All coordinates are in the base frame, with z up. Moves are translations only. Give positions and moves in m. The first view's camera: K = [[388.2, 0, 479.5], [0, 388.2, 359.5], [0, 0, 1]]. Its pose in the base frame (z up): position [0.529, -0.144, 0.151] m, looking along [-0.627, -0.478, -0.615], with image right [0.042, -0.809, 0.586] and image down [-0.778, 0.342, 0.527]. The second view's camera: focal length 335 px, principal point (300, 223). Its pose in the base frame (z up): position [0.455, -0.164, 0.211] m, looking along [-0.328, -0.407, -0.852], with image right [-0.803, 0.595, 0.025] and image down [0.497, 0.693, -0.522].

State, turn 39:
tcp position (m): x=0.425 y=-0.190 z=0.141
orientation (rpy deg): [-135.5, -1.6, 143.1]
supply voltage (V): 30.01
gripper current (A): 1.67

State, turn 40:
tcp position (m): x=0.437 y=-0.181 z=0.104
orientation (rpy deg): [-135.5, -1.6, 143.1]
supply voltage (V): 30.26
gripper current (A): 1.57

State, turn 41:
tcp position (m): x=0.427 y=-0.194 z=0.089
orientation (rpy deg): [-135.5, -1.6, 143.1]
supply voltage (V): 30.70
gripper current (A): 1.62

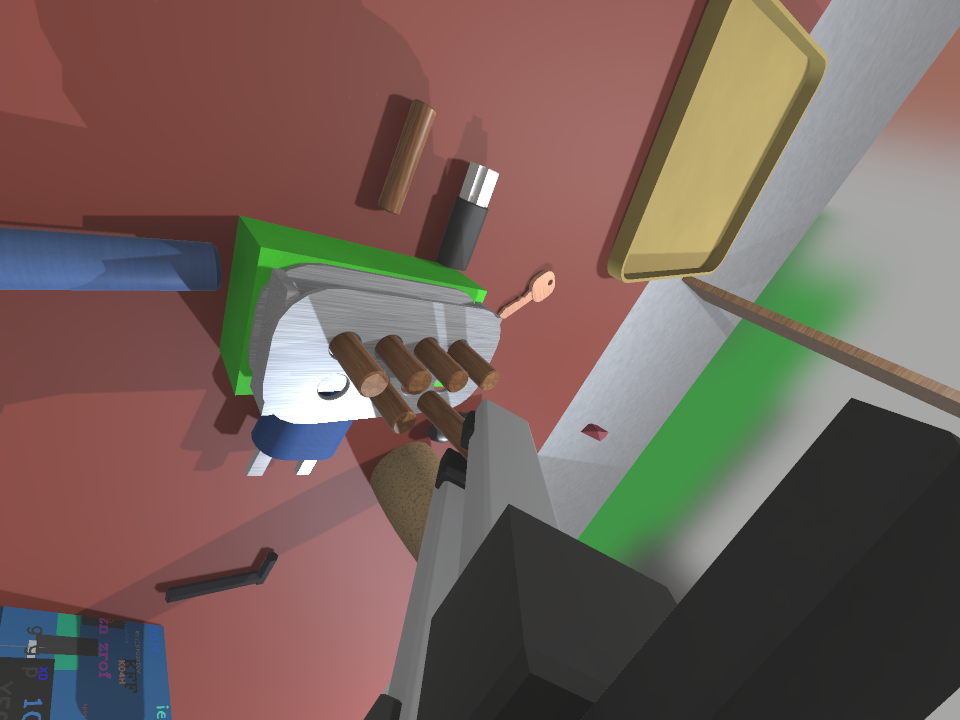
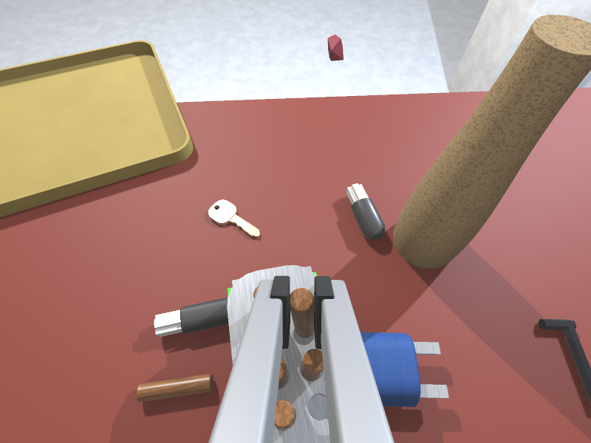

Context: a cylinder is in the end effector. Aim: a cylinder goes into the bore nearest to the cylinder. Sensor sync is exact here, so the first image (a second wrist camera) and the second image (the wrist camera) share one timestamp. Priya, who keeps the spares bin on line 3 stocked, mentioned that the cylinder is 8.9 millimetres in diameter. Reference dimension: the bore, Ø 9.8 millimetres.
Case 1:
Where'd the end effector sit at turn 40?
x=0.437 y=-0.181 z=0.104
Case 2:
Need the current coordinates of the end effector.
x=0.427 y=-0.194 z=0.089
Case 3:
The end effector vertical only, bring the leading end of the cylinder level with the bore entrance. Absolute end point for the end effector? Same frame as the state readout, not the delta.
x=0.427 y=-0.194 z=0.079
